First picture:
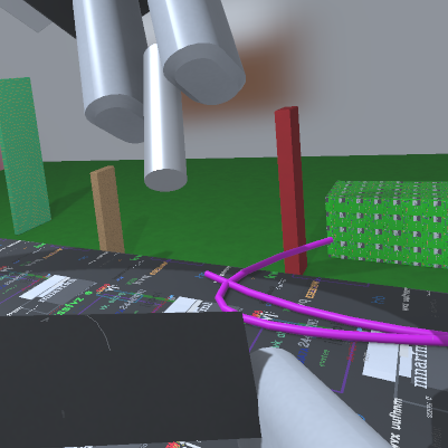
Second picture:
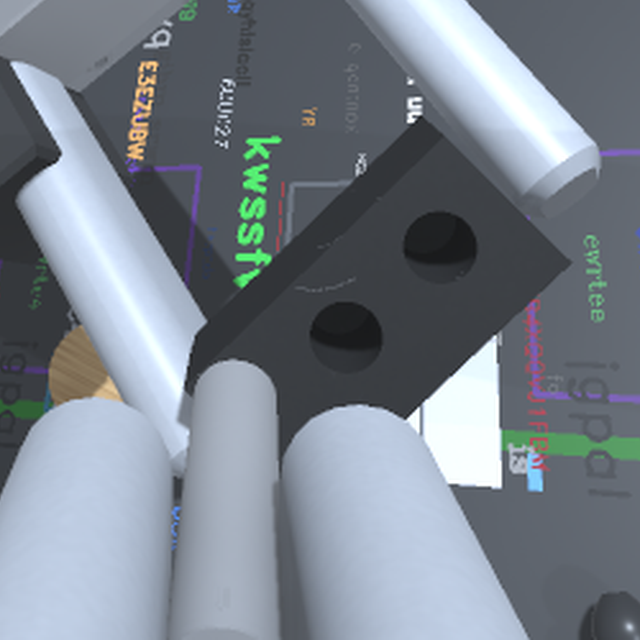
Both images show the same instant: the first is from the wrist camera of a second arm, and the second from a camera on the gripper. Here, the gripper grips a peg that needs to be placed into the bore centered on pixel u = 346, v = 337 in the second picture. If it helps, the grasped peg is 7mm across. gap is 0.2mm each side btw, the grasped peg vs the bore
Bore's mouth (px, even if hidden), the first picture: [126, 322]
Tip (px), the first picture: [165, 180]
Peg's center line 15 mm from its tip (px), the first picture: [163, 111]
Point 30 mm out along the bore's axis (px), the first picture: [115, 157]
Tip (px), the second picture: [235, 398]
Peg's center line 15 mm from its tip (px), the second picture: [229, 514]
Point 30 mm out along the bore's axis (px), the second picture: [378, 477]
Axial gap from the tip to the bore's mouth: 20.7 mm
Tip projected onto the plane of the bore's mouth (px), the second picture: [239, 318]
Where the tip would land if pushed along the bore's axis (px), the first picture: [180, 310]

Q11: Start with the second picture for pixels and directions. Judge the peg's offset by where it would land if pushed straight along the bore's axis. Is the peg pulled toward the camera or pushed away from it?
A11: pulled

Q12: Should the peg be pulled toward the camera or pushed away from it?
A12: pushed

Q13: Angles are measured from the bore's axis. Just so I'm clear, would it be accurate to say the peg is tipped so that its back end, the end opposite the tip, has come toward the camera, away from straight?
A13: No

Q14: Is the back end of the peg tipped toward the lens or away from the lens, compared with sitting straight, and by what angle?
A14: Away from the lens, 8°

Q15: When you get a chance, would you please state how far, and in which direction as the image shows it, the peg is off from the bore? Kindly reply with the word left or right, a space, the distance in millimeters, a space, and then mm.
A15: left 10.7 mm

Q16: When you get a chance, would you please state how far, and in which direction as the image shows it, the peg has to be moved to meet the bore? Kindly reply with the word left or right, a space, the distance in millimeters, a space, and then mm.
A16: right 10.7 mm

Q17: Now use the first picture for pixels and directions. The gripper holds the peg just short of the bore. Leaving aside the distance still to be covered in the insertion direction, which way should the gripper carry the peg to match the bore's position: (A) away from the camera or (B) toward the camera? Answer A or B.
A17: A

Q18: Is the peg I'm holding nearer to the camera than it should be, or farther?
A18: It's nearer than it should be.
